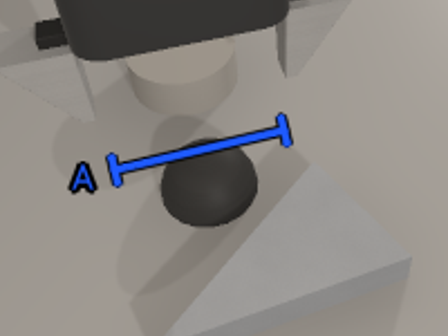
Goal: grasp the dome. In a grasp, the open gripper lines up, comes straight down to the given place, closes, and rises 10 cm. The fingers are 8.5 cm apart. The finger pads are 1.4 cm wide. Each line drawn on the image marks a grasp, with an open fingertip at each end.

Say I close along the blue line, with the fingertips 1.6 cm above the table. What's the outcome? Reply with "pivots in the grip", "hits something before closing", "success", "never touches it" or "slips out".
slips out
